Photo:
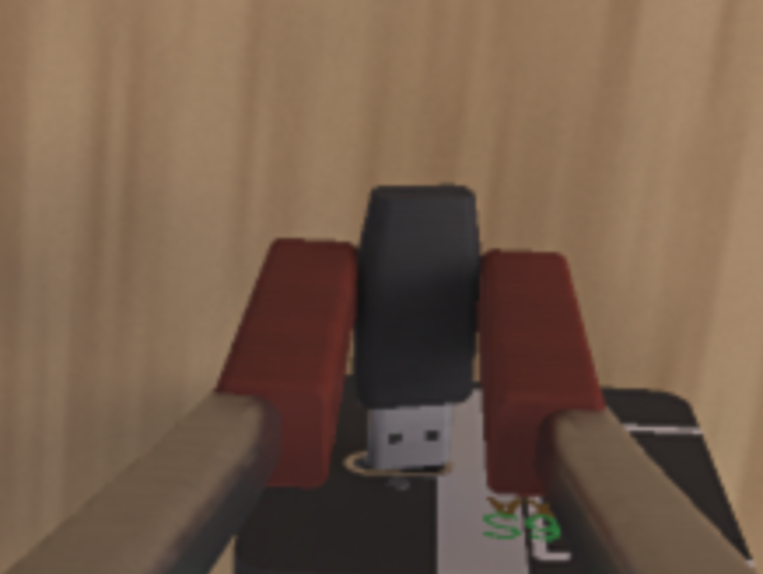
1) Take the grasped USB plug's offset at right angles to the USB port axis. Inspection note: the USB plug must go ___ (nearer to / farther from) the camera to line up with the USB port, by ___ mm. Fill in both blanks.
Farther from, 1.4 mm

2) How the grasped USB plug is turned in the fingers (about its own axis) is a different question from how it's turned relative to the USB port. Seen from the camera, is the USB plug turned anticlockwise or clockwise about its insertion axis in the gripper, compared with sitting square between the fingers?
Anticlockwise

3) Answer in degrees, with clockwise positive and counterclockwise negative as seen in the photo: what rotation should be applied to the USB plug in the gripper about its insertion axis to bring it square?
+16°

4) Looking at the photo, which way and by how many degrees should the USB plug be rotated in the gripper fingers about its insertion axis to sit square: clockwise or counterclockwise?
clockwise, 16°

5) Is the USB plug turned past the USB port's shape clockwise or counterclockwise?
counterclockwise

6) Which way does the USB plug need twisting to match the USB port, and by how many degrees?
Clockwise, 16°

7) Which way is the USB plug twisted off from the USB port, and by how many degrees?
Counterclockwise, 16°

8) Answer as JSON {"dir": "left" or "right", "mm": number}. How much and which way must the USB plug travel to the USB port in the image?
{"dir": "left", "mm": 0.9}

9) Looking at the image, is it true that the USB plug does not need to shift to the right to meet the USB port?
Yes
